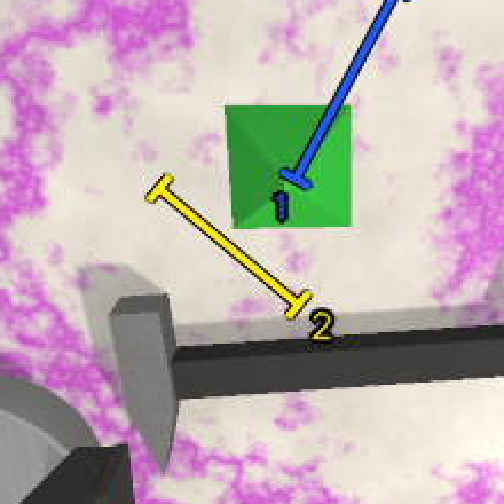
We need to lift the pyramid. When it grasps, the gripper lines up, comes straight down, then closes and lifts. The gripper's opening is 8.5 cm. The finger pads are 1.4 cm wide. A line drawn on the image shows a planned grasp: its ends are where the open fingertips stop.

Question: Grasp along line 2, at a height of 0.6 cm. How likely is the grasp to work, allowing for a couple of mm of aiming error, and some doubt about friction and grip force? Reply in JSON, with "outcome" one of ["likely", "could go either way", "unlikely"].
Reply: {"outcome": "unlikely"}
